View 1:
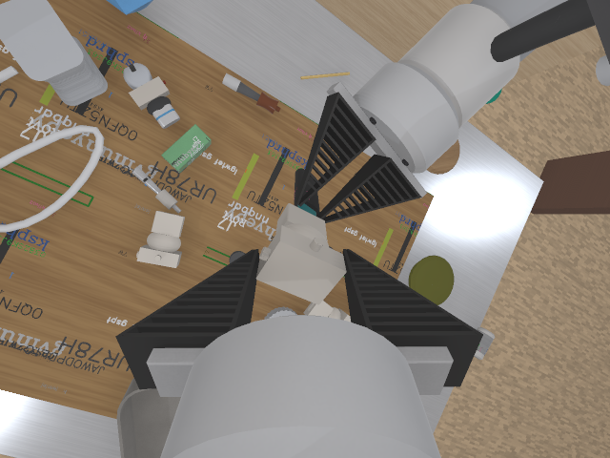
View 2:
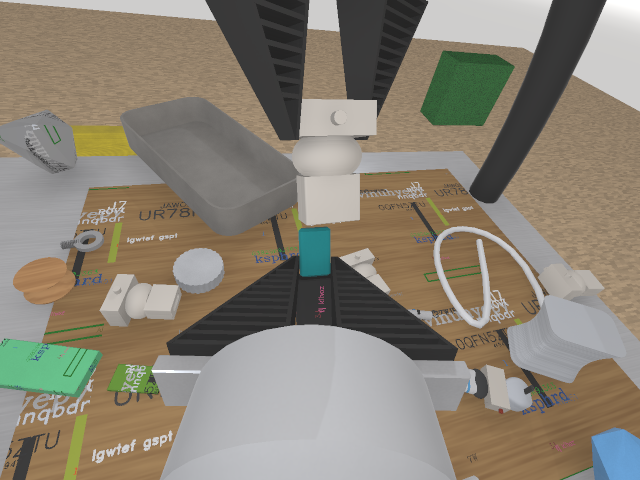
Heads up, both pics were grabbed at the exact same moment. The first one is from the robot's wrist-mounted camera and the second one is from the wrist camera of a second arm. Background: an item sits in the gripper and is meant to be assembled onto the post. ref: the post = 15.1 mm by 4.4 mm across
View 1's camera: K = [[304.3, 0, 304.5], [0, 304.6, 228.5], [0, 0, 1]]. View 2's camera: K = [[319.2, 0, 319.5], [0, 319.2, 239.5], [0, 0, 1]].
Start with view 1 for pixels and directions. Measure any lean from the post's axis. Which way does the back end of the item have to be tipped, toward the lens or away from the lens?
Toward the lens

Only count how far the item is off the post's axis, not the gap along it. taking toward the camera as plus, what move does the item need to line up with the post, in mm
-5.6 mm

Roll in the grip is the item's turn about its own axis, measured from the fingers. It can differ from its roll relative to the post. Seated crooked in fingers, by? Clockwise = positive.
+29°

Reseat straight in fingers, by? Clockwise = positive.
-29°

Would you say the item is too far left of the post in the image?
Yes

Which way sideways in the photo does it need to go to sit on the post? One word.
right

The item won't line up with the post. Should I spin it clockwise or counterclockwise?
Spin it 9° clockwise.

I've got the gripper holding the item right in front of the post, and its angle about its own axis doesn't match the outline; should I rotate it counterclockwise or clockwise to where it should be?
Rotate it 9° clockwise.
